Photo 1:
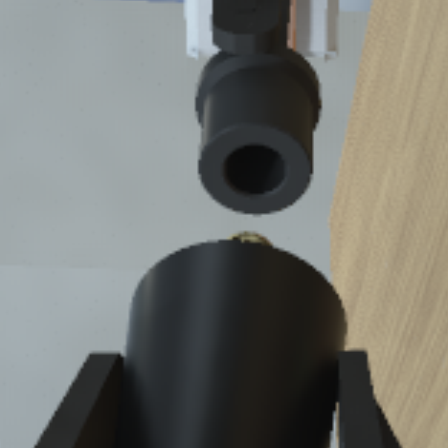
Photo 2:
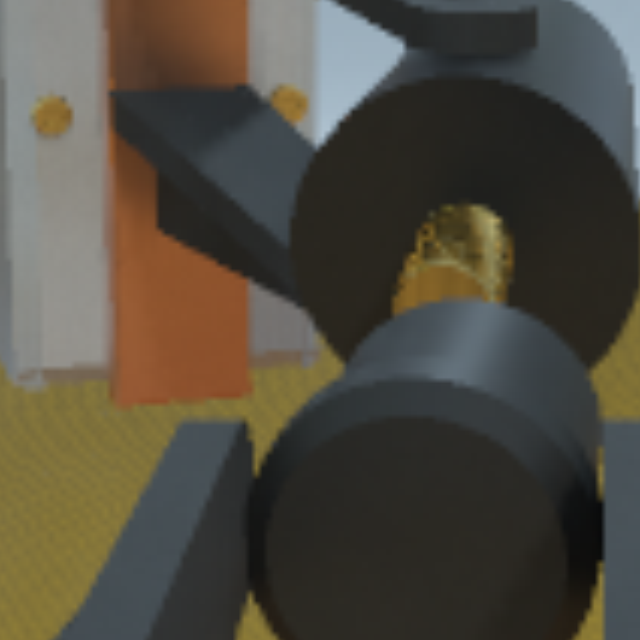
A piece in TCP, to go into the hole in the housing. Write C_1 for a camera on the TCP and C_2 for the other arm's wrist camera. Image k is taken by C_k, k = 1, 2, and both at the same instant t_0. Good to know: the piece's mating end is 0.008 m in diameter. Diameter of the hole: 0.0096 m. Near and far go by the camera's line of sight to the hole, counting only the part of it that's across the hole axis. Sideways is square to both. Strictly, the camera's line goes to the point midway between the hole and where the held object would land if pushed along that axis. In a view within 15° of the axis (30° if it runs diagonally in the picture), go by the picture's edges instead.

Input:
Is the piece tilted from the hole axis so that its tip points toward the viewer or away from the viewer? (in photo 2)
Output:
Away

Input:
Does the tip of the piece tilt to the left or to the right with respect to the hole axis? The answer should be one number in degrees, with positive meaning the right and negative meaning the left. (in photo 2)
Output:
2
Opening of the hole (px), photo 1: [255, 171]
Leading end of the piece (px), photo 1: [248, 252]
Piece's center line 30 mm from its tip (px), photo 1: [227, 404]
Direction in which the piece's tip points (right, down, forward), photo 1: [0.05, -0.66, 0.75]
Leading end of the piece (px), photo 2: [443, 311]
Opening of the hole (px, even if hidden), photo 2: [467, 428]
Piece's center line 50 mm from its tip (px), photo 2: [507, 133]
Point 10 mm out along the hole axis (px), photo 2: [485, 382]
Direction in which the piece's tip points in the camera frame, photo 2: [-0.06, 0.34, -0.94]
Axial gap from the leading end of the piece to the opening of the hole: 26 mm
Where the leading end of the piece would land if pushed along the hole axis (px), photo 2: [390, 422]
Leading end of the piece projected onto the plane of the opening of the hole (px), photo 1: [253, 144]

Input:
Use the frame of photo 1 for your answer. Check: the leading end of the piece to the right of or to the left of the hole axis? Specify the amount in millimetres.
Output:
0 mm
